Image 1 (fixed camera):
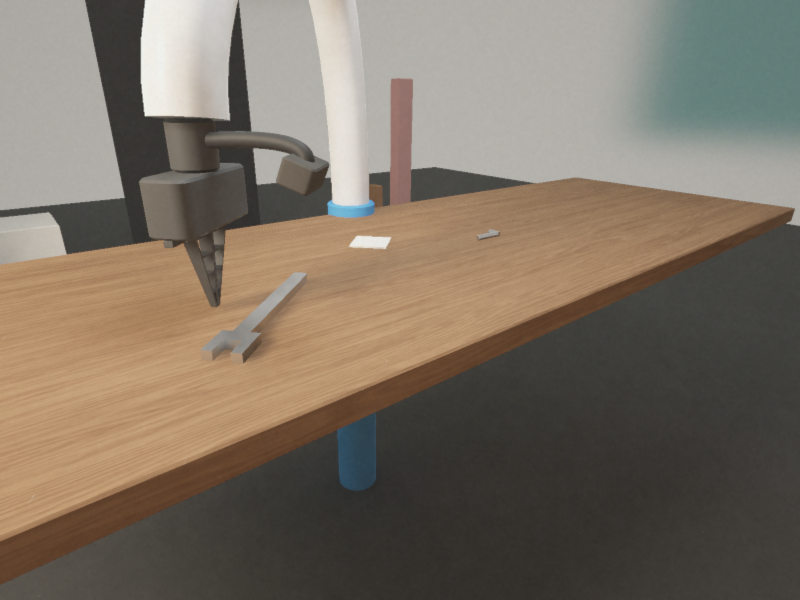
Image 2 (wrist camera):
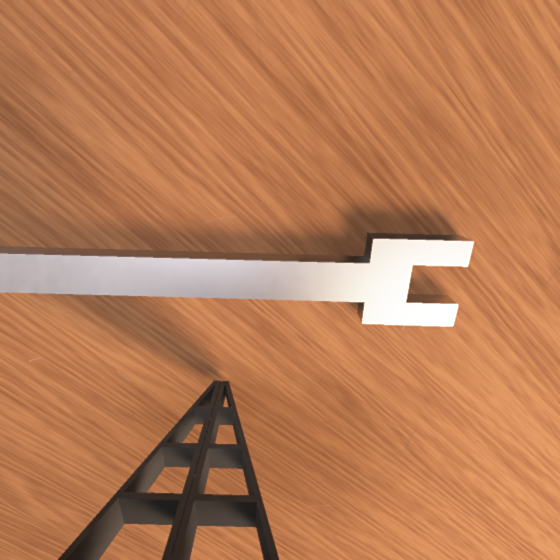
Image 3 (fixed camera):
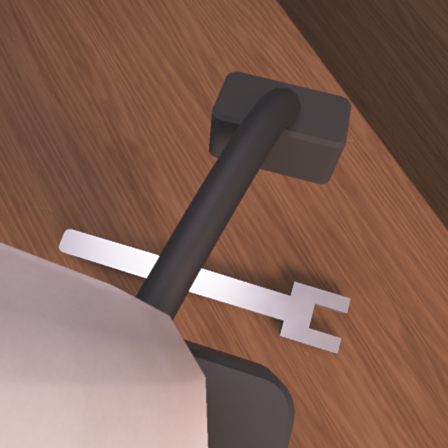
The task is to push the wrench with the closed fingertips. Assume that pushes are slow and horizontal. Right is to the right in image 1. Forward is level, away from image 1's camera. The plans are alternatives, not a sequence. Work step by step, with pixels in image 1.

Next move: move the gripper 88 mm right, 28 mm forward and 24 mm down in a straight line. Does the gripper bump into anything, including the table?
Path of the gripper's tip: (215, 305) to (306, 316)
Height above the table: 4 mm to -19 mm
After 19 mm, a finger hits the table at (237, 308).
Answer: Yes.

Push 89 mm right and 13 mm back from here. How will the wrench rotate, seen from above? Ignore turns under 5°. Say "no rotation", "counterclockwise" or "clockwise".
Center of mass: (265, 313)
Path: (215, 305) to (298, 311)
Looking along the push, its line passes 9 mm left of the center of mass.
Pushing on the left turns it clockwise.
Answer: clockwise

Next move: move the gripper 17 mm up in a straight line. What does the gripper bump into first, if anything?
Path of the gripper's tip: (215, 305) to (213, 290)
Height above the table: 4 mm to 21 mm
Nothing is in the way.
Answer: Nothing

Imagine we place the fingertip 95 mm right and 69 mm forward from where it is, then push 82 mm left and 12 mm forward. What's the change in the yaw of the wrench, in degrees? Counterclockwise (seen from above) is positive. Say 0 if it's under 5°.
Center of mass: (265, 313)
Path: (317, 284) to (250, 279)
Looking along the push, its line passes 91 mm right of the center of mass.
Pushing on the right turns it counterclockwise.
Answer: 28

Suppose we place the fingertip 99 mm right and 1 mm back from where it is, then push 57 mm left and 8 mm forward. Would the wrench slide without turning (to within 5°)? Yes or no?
Center of mass: (265, 313)
Path: (310, 307) to (257, 303)
Looking along the push, its line passes 22 mm right of the center of mass.
Pushing on the right turns it counterclockwise.
Answer: No

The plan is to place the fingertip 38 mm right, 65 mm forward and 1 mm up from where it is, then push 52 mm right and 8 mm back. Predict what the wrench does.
Center of mass: (265, 313)
Path: (267, 283) to (310, 286)
Looking along the push, its line passes 79 mm left of the center of mass.
Pushing on the left turns it clockwise.
Answer: It slides, and turns clockwise by about 15° (seen from above).

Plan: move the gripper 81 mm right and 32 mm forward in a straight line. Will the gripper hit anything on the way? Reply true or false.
Path of the gripper's tip: (215, 305) to (299, 295)
Height above the table: 4 mm to 4 mm
After 53 mm, a finger hits the wrench at (269, 295).
Answer: true

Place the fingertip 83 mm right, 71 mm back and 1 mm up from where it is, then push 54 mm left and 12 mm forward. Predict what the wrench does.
Center of mass: (265, 313)
Path: (279, 336) to (224, 329)
Looking along the push, its line passes 46 mm left of the center of mass.
Pushing on the left turns it clockwise.
Answer: It slides, and turns clockwise by about 15° (seen from above).
